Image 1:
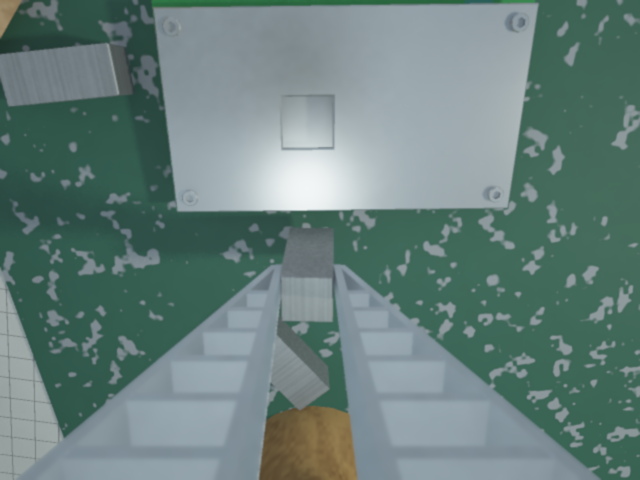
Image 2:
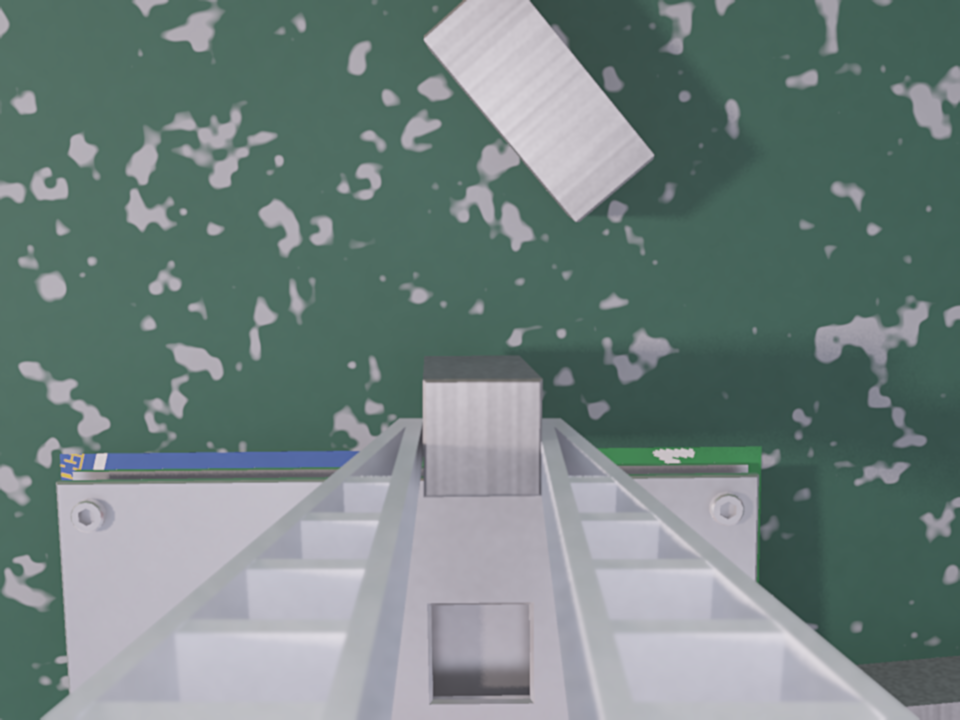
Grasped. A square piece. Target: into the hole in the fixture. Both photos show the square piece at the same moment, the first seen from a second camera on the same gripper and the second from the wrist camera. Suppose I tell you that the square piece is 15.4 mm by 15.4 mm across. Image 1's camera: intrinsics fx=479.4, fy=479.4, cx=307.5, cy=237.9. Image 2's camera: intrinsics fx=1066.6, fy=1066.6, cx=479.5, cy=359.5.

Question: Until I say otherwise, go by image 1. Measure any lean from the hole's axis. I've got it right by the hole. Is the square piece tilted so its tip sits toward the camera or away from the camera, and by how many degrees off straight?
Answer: Tip toward the camera, 2°
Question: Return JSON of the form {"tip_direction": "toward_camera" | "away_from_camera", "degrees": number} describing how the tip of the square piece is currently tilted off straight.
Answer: {"tip_direction": "toward_camera", "degrees": 2}
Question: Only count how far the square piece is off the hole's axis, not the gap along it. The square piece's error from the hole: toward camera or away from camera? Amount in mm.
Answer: Away from camera, 43.7 mm.
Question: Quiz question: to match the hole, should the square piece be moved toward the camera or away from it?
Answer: Toward it
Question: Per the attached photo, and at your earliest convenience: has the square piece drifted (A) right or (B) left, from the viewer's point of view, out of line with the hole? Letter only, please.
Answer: A
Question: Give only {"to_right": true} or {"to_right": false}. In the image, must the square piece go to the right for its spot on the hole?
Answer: {"to_right": false}
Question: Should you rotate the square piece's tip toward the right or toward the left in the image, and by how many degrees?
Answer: Toward the left, 3°
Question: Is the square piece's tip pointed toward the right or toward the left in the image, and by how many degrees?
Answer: Toward the right, 3°
